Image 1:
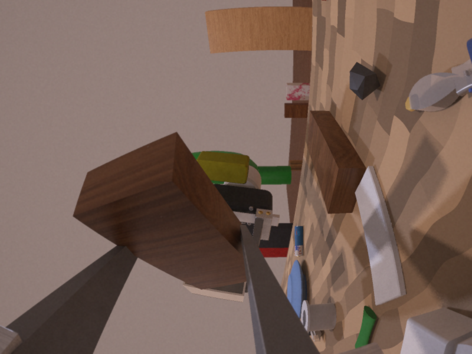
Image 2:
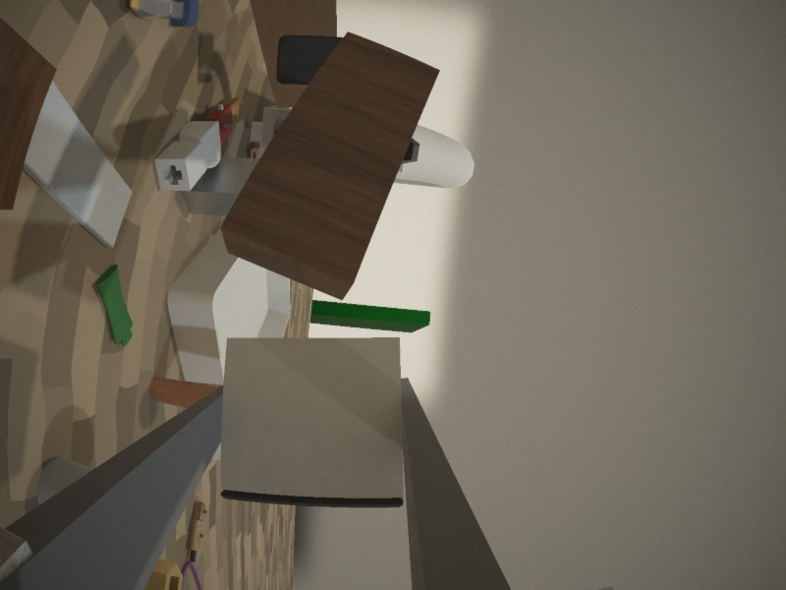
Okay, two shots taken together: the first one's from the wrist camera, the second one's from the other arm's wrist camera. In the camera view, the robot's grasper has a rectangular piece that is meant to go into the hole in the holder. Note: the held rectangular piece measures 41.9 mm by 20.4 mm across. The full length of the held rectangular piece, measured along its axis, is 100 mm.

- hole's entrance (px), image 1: (215, 275)
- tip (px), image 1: (230, 269)
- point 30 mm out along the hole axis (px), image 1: (211, 265)
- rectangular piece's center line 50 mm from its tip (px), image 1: (192, 239)
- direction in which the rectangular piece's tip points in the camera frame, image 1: [0.35, 0.59, 0.73]
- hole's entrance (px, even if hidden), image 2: (317, 348)
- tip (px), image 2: (284, 266)
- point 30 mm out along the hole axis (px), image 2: (321, 251)
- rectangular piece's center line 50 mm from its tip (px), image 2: (343, 146)
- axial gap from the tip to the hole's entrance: 25.1 mm
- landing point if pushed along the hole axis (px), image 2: (279, 347)
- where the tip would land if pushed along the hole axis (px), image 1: (231, 277)
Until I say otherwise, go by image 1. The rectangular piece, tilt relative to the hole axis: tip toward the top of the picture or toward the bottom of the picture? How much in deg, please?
down, 2.5°
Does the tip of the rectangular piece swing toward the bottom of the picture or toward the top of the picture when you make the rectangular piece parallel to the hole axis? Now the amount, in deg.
up, 2.5°
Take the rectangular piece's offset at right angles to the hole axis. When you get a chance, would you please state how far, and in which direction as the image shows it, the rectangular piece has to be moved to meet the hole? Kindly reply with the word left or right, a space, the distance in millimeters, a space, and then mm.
left 11.1 mm
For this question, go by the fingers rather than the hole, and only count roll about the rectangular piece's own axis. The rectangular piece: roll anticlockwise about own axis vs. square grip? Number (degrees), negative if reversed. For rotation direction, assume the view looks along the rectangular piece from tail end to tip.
2.4
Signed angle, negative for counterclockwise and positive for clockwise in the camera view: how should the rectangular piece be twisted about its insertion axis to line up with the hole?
16.1°
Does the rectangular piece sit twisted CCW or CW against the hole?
It sits twisted 16.1° CCW.
